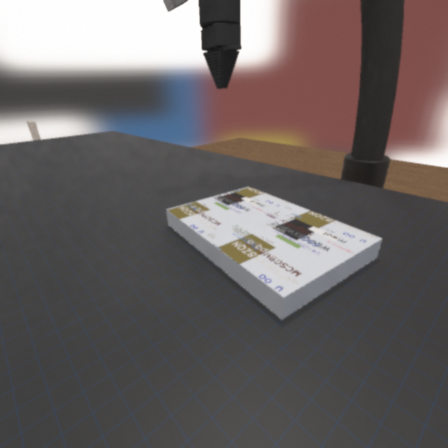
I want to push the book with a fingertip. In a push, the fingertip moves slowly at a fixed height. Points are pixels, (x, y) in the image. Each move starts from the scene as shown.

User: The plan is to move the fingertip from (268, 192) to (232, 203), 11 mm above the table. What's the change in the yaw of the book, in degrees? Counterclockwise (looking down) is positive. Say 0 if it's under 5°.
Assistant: 19

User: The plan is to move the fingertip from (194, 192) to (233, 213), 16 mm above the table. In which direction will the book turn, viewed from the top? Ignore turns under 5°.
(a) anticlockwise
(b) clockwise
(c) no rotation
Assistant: c

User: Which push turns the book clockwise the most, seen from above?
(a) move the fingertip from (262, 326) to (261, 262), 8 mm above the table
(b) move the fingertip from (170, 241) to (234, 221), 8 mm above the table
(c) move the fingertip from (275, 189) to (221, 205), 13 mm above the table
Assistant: (b)
